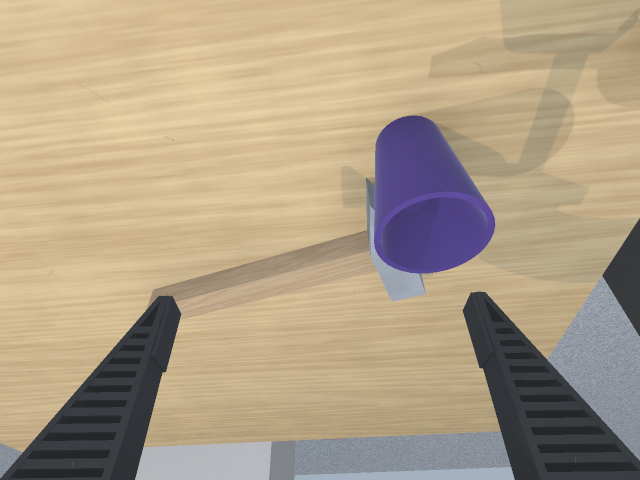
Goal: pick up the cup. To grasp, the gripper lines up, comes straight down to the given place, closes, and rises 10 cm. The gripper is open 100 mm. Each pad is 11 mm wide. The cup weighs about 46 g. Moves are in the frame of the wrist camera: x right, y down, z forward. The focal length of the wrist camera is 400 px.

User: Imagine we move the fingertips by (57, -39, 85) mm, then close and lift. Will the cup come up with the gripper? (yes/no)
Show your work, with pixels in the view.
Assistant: Open fingertips: (332, 209) and (511, 207)
Their height above the table: 63 mm
Way in: clear.
The fingers overlap it by 22 mm from their tips.
Width at the pads: 60 mm
Once gripped, the pads press on it head-on.
Weight: about 46 g
Center of mass: (418, 183), 0 mm horizontally from the middle of where it's gripped
The pads can hold that.
Answer: yes
